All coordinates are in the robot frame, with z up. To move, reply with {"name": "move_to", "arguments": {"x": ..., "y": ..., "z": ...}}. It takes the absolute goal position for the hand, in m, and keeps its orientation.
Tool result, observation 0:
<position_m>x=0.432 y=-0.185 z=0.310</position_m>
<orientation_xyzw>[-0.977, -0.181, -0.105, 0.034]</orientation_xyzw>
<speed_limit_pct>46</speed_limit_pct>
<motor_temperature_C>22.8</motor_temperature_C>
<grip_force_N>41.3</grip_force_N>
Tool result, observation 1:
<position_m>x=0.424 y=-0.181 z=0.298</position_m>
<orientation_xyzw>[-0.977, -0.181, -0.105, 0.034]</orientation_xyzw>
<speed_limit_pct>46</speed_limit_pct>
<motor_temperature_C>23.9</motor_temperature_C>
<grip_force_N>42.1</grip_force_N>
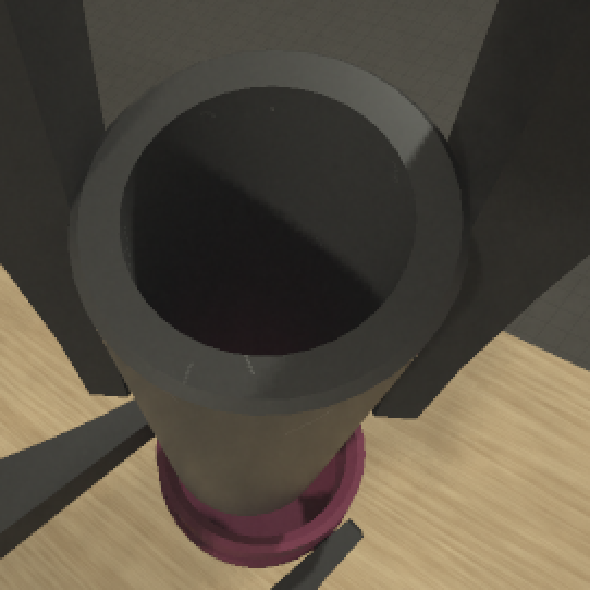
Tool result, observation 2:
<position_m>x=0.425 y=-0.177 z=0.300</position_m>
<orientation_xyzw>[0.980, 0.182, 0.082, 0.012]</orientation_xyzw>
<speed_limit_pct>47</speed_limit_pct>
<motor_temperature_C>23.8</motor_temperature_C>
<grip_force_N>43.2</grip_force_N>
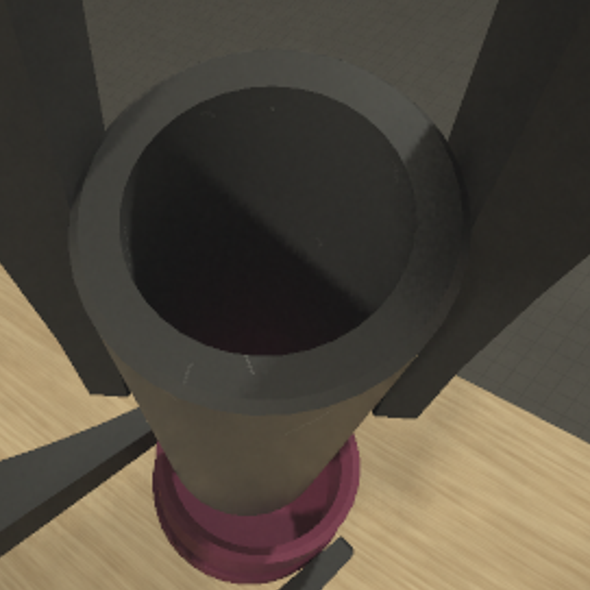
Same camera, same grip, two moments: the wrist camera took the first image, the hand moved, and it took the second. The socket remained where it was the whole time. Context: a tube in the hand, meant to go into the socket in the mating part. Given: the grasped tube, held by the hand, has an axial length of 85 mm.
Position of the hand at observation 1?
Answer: x=0.424 y=-0.181 z=0.298

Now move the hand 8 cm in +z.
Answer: {"name": "move_to", "arguments": {"x": 0.425, "y": -0.177, "z": 0.380}}
